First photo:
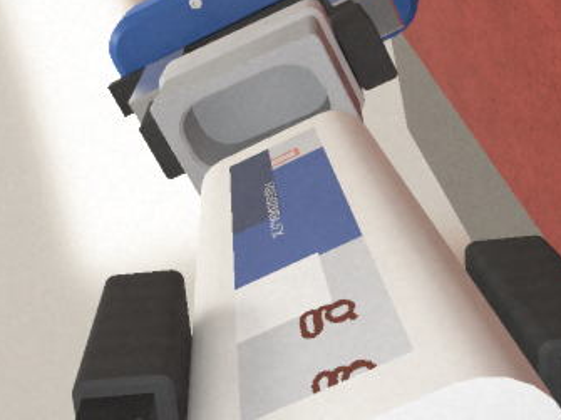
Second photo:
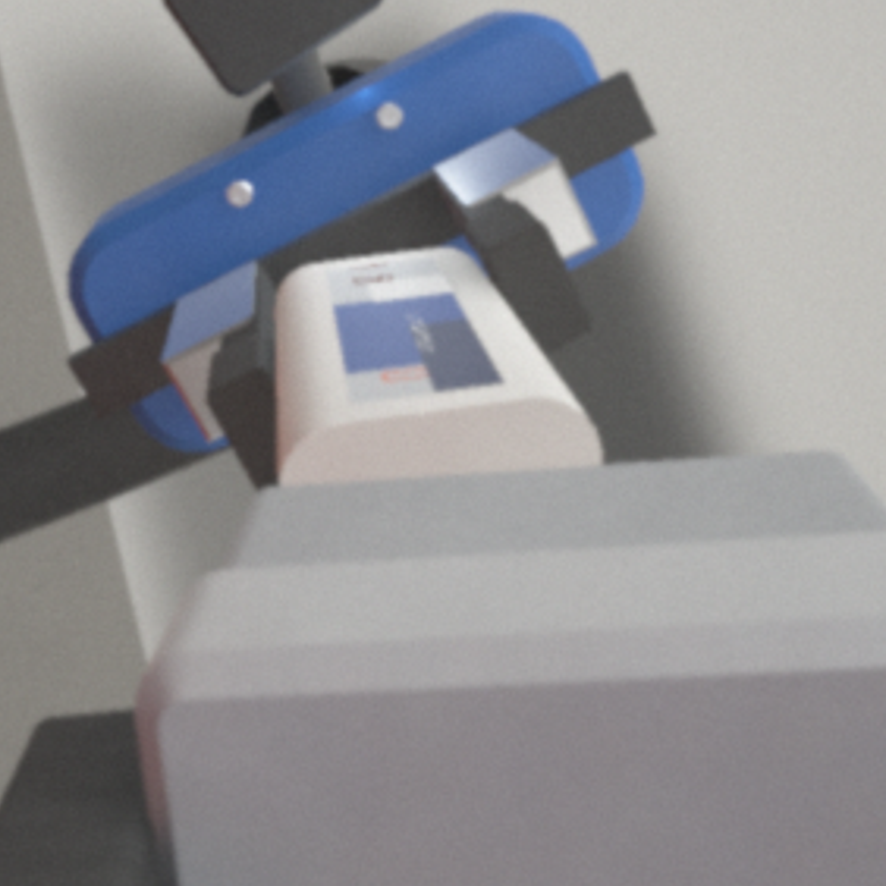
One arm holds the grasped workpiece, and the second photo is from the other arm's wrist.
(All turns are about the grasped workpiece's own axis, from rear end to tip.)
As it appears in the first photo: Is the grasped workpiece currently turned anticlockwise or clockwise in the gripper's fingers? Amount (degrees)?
anticlockwise, 20.6°
